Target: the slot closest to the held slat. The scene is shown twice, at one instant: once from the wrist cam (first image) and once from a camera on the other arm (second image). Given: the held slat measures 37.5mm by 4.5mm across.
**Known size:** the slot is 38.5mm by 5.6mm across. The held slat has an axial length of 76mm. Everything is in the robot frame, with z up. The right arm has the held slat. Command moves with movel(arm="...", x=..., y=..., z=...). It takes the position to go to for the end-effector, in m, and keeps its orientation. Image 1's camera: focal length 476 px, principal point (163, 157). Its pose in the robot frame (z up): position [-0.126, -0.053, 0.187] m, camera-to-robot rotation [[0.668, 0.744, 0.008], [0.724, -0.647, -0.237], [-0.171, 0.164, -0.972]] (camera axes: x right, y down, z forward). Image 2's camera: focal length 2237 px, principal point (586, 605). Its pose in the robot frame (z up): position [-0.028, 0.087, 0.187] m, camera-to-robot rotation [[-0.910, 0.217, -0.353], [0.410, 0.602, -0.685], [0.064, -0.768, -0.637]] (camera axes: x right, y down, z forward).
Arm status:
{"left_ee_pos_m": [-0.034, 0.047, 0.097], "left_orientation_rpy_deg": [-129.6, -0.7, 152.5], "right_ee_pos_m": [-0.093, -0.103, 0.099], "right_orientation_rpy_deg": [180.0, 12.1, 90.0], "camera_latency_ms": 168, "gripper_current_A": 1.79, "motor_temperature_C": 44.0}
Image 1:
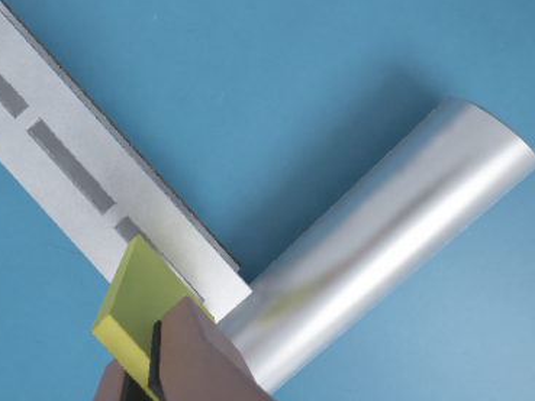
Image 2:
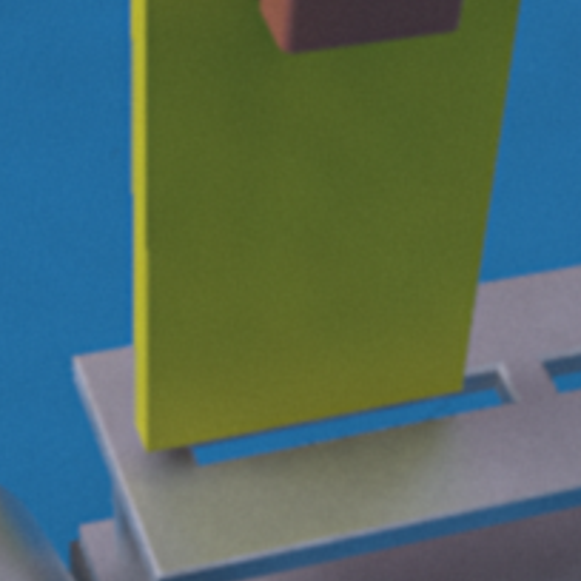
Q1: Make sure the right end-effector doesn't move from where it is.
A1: movel(arm="right", x=-0.093, y=-0.103, z=0.099)
